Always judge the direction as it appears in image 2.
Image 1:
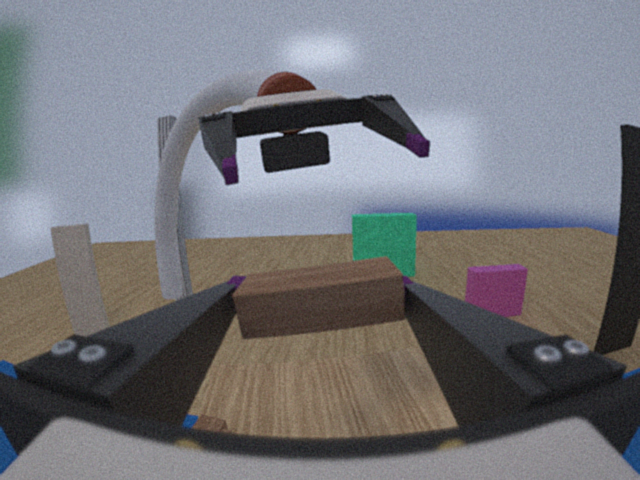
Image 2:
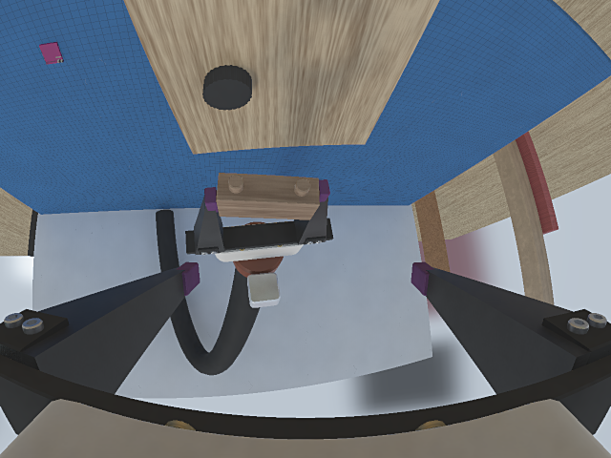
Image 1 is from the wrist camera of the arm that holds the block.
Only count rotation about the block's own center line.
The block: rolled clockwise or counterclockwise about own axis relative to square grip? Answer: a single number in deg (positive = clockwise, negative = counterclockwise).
7.6
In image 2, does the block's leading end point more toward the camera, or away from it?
Toward
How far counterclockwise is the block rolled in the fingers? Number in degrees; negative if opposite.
-7.6
